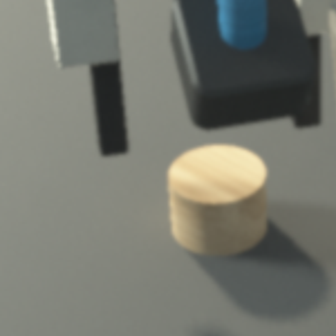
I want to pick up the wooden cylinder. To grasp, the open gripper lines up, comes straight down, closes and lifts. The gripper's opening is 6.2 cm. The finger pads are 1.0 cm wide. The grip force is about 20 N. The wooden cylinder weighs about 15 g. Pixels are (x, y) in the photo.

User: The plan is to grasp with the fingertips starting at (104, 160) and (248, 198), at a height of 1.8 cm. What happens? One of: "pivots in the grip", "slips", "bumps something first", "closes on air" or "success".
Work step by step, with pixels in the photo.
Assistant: Way in: a finger hits the wooden cylinder at (254, 180).
Answer: bumps something first
